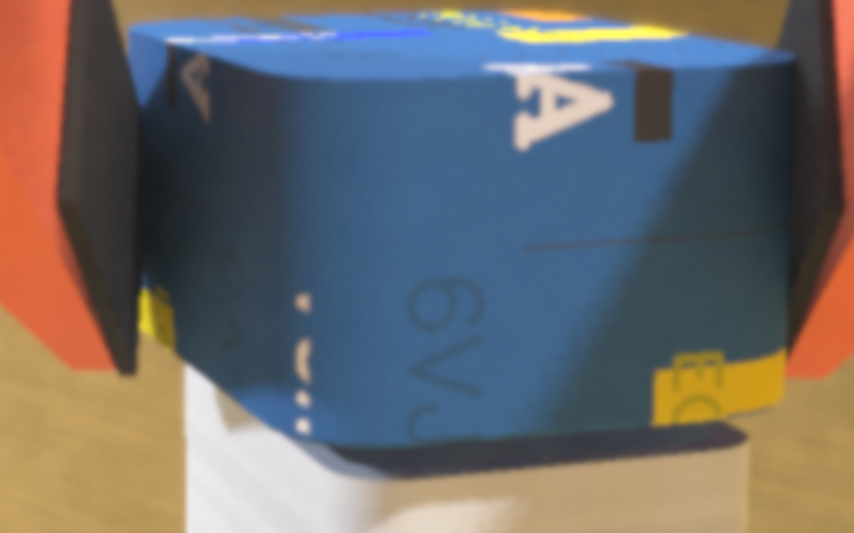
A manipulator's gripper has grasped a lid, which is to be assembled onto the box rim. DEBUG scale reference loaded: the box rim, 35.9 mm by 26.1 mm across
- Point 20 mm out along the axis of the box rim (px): (450, 75)
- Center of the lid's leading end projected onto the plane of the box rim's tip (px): (434, 391)
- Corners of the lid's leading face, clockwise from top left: (113, 310), (531, 281), (827, 410), (302, 459)
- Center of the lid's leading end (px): (435, 355)
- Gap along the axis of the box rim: 2.3 mm
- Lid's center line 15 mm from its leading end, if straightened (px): (437, 118)
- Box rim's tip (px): (447, 393)
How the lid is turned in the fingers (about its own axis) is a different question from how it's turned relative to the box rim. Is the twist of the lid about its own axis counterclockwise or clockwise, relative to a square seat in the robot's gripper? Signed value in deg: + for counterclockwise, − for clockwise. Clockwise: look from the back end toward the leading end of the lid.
22
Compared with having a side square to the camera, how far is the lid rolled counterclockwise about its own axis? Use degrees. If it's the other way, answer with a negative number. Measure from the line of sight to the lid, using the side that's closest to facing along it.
22
